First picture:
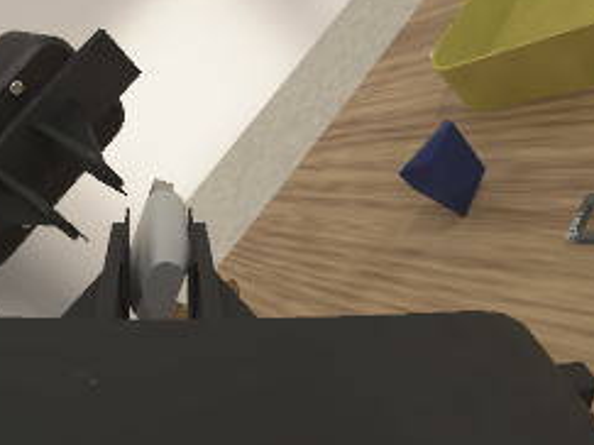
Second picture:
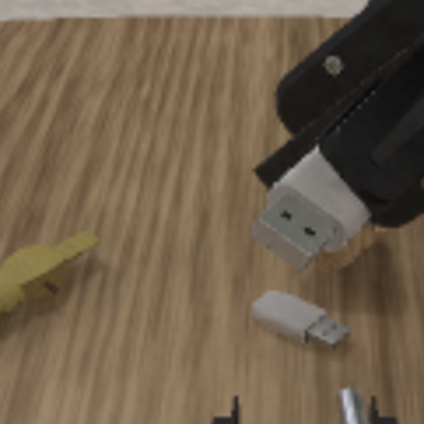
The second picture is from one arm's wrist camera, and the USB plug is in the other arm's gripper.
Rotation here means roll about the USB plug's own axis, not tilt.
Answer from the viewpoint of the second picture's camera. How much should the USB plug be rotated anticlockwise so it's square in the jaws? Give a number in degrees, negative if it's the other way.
-18
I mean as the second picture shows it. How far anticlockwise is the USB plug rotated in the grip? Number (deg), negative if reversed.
18
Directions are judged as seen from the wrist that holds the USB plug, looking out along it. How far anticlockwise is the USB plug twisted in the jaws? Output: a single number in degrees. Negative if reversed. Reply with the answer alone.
-18
